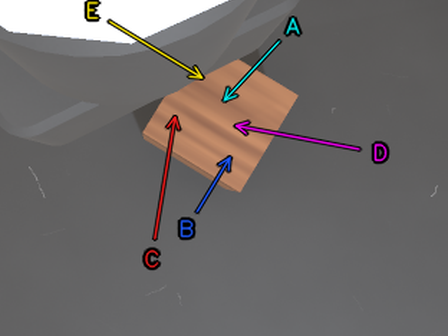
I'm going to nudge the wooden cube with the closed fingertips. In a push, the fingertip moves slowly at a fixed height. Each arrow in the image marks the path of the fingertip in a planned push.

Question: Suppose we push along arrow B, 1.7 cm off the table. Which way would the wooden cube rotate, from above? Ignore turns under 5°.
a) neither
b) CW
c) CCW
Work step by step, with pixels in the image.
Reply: The push goes from (197, 211) to (229, 157).
In the image, it goes mostly up.
The center of mass is at (214, 119).
The push's line passes right of the center of mass.
Pushing up, right of the center of mass, turns it counterclockwise.
Answer: c
